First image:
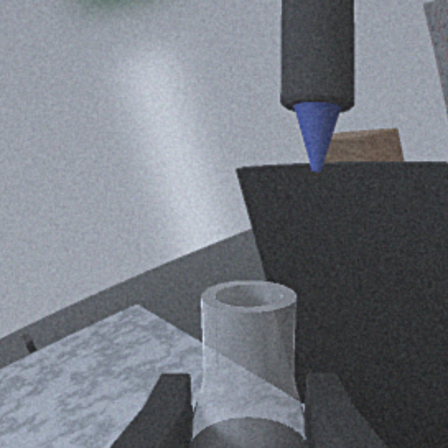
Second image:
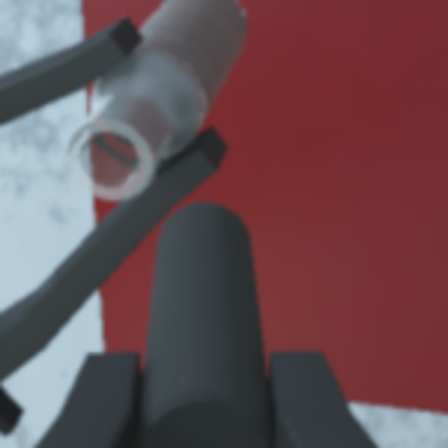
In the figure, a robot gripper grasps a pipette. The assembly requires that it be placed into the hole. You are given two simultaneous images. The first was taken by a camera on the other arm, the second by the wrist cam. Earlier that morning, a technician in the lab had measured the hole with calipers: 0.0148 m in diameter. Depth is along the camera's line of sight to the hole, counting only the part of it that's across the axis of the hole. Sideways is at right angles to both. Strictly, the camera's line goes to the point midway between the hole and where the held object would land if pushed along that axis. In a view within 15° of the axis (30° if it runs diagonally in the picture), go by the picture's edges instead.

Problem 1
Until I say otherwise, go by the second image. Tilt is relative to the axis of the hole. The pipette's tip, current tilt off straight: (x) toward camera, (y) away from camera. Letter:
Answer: y
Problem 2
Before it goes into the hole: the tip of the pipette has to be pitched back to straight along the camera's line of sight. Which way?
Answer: Toward the lens
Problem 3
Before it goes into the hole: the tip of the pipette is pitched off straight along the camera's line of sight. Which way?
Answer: Away from the lens
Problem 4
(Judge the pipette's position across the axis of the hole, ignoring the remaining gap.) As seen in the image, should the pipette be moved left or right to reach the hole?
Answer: Left
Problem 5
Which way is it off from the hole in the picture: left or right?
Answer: Right
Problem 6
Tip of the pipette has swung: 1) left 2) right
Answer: 1
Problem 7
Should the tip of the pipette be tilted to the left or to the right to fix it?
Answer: The tip should be tilted to the right.
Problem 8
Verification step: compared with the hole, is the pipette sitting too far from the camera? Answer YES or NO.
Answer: NO
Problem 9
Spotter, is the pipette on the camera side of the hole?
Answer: Yes
